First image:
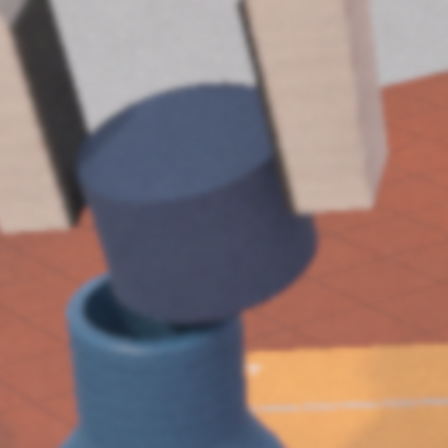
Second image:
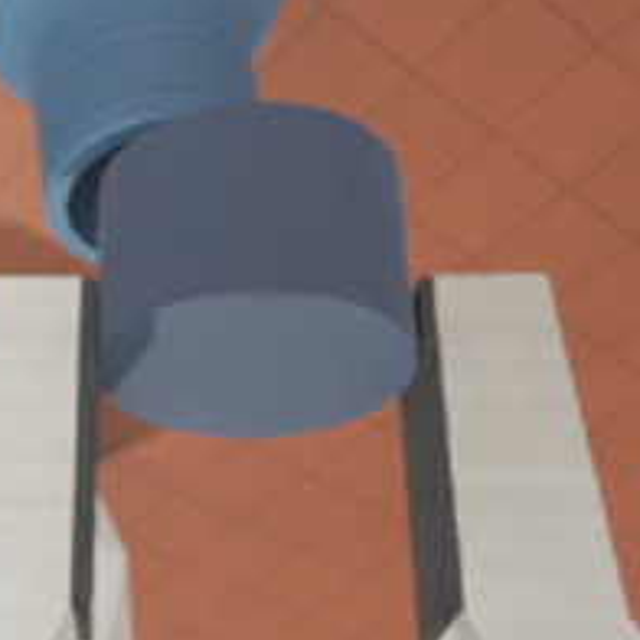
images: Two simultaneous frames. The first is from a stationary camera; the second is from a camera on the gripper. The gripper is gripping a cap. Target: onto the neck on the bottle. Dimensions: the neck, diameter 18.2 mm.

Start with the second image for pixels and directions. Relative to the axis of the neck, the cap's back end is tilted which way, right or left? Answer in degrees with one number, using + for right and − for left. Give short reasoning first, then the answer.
Leading end at (248, 194)
10 mm back along its center line: (251, 312)
If it were straight, that would be at (272, 302)
The difference has a component of 22.5 px left
At about 14.58 px/mm, that's 22.5 / 14.58 = 1.5 mm
Its back end leans asin(1.5 / 10) = 9° that way, so its leading end points right
Answer: -9

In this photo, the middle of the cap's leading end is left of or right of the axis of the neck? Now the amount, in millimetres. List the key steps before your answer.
Leading end at (248, 194), neck at (161, 199)
Gap along the axis ≈ 3.4 mm
Pushed straight on, it lands at (240, 159)
Its miss has a component of 85.0 px right
Scale that way ≈ 13.35 px/mm
Offset = 85.0 / 13.35 = 6.4 mm
Answer: 6.4 mm right

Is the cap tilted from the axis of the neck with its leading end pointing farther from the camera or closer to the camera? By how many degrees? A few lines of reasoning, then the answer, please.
If it were straight, the cap would be seen about 50° from end-on
It's seen about 55° from end-on
Its back end leans 55 - 50 = 5° farther from the camera, so its leading end points closer to the camera
Answer: 5° closer

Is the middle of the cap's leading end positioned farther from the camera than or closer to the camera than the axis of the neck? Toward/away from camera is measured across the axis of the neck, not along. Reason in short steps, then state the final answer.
The second image: leading end at (248, 194), neck at (161, 199)
The first image: leading end at (215, 260), neck at (153, 303)
Let g be the gap along the axis, d the offset away from the second image's camera, and s the offset to the right in the second image
s ≈ 6.4 mm
In the second image it looks 0.8 mm out along the axis: 0.76 g + 0.65 d - 0.03 s = 0.8
In the first image it looks 3.8 mm out along the axis: 0.86 g - 0.5 d - 0.07 s = 3.8
Solving: g = 3.5 mm, d = -2.5 mm
Answer: closer
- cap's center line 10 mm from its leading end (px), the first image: (193, 179)
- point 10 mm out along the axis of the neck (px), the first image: (146, 217)
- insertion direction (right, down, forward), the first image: [0.08, 0.86, 0.51]
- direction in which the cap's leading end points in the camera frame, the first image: [0.25, 0.80, 0.55]
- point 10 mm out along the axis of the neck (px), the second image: (180, 303)
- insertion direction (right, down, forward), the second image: [-0.08, -0.85, 0.52]
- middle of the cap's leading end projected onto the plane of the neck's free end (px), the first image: (217, 289)

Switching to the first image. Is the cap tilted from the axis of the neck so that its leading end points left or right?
right

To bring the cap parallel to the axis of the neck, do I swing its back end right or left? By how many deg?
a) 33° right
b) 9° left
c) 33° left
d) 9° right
d
